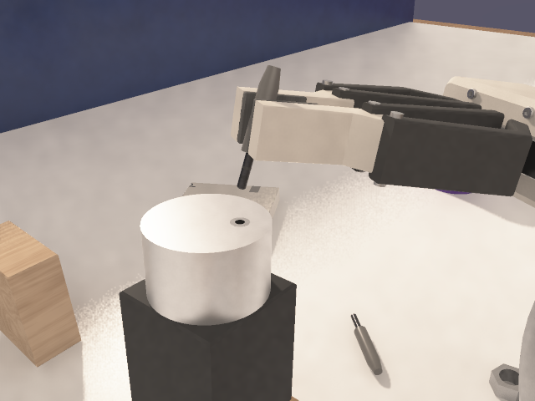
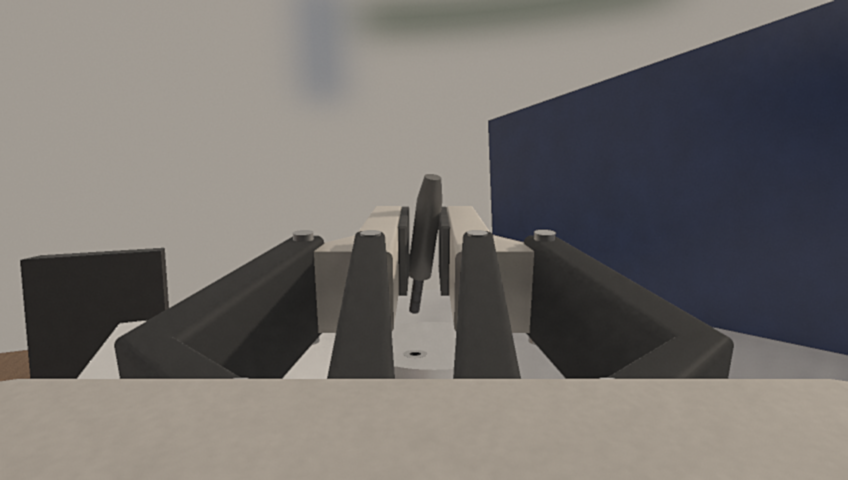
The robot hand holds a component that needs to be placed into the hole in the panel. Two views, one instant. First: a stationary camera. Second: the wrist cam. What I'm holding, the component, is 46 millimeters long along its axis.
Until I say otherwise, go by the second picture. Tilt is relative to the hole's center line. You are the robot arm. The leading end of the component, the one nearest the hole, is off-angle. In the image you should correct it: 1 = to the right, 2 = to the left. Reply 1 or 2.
1

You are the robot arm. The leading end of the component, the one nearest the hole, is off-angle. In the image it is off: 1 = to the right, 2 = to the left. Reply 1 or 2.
2

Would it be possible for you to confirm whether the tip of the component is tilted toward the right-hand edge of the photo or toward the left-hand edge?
It is tilted toward the left-hand edge.

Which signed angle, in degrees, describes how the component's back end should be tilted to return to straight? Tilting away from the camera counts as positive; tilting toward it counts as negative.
+19°
